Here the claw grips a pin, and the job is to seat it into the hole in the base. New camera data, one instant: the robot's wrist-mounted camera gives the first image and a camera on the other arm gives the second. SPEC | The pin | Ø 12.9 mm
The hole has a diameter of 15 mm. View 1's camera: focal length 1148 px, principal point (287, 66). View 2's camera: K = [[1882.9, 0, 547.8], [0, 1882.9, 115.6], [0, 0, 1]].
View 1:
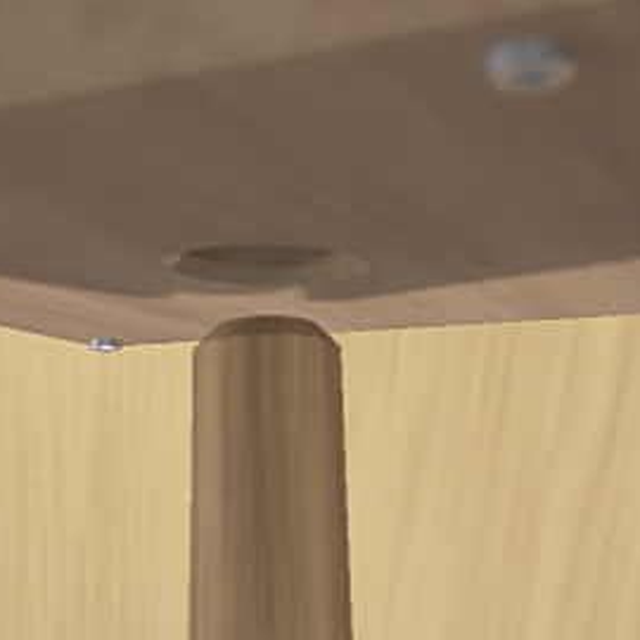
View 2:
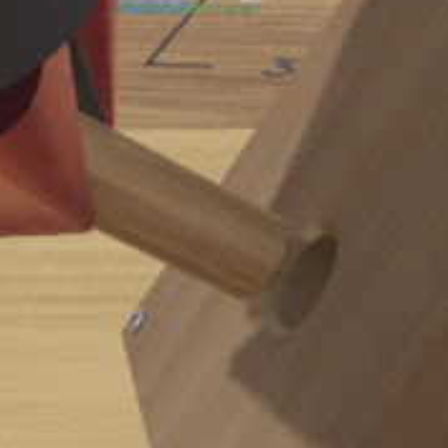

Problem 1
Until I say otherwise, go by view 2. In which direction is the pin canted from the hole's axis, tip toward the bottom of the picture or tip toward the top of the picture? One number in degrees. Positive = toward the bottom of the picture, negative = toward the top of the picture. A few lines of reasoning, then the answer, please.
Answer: Tip at (269, 263)
20 mm back along its center line: (151, 203)
If it were straight, that would be at (147, 204)
The difference has a component of 2.8 px toward the top of the picture
At about 7.44 px/mm, that's 2.8 / 7.44 = 0.4 mm
Its tail end leans asin(0.4 / 20) = 1° that way, so its tip points toward the bottom of the picture
Answer: 1
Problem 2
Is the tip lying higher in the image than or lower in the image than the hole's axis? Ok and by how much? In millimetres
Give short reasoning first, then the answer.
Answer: Tip at (269, 263), hole at (300, 278)
Gap along the axis ≈ 5.3 mm
Pushed straight in, it lands at (300, 278)
Its miss has a component of 0.0 px toward the bottom of the picture
Scale that way ≈ 7.09 px/mm
Offset = 0.0 / 7.09 = 0.0 mm
Answer: 0.0 mm
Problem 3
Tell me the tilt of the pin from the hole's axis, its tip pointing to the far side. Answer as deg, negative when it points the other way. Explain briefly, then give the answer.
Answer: Tip at (269, 263)
20 mm back along its center line: (151, 203)
If it were straight, that would be at (147, 204)
The difference has a component of 3.4 px to the near side
At about 2.44 px/mm, that's 3.4 / 2.44 = 1.4 mm
Its tail end leans asin(1.4 / 20) = 4° that way, so its tip points to the far side
Answer: 4
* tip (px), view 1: (266, 326)
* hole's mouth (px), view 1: (268, 266)
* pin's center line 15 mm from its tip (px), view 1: (269, 510)
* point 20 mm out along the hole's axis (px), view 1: (263, 507)
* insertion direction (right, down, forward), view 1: [0.02, -0.93, 0.37]
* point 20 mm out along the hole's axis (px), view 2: (180, 220)
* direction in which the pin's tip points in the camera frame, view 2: [0.72, 0.45, 0.53]
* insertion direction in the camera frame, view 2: [0.76, 0.44, 0.47]
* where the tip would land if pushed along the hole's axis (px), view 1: (268, 266)
